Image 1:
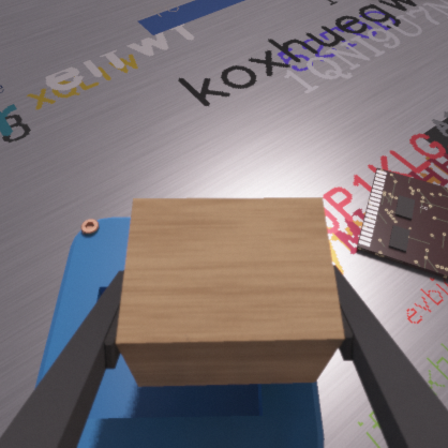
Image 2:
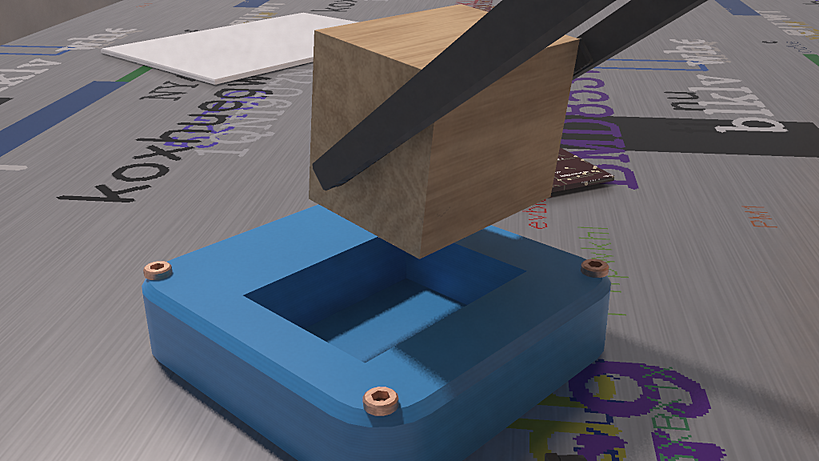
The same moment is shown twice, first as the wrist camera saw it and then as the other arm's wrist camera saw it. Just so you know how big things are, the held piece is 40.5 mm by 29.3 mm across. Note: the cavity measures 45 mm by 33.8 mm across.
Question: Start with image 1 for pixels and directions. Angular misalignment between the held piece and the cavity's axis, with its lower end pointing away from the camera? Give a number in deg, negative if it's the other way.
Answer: 7

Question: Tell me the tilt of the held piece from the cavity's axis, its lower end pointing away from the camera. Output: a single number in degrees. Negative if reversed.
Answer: 7

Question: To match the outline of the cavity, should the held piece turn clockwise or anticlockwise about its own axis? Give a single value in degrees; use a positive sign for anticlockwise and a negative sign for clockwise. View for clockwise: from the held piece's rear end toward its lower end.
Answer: -1
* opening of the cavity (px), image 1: (173, 345)
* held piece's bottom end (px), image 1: (227, 319)
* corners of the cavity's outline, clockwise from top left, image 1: (99, 286), (256, 285), (262, 415), (73, 418)
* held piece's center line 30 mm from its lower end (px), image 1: (229, 269)
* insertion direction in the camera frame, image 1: [-0.02, 0.71, 0.70]
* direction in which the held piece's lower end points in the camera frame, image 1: [-0.04, 0.63, 0.78]
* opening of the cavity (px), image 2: (388, 282)
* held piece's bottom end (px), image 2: (433, 198)
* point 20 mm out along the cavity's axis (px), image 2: (386, 187)
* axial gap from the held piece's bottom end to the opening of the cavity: 14 mm
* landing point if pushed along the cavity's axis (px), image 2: (433, 258)
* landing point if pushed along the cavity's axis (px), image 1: (226, 341)

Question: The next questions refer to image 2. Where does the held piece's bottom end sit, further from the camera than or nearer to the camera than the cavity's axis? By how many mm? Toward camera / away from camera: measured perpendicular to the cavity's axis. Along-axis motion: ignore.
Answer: further, 11 mm
